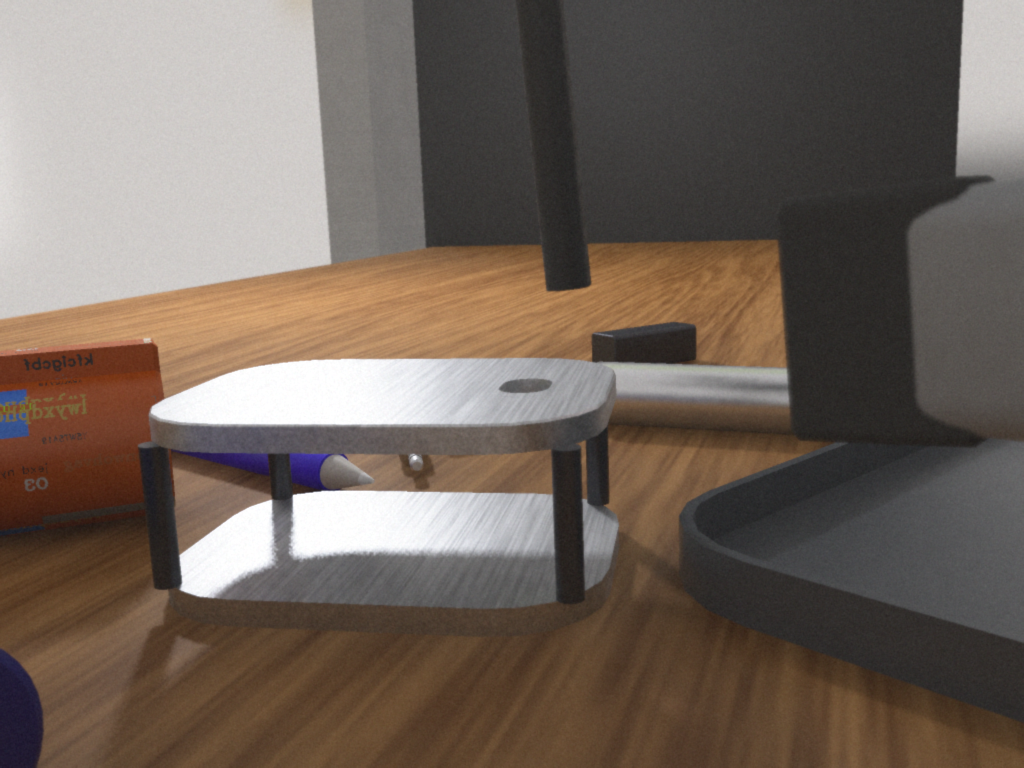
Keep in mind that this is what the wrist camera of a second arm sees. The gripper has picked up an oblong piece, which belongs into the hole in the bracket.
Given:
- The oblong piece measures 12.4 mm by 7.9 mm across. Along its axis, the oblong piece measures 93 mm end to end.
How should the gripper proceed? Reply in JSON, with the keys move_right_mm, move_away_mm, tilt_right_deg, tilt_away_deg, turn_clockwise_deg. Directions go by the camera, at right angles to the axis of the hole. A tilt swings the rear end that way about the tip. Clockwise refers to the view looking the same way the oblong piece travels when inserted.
{"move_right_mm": -8.7, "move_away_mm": 1.8, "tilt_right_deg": 4, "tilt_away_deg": -1, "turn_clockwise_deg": 0}

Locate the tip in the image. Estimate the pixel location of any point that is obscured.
[569, 287]

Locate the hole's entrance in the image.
[525, 385]

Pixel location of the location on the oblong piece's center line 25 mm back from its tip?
[554, 150]

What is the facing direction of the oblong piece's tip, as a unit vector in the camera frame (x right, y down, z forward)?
[0.11, 0.98, 0.18]

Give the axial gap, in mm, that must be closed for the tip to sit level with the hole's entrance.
19 mm

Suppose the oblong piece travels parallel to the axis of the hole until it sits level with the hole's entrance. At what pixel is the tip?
[571, 385]

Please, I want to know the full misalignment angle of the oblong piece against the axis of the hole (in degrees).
4°
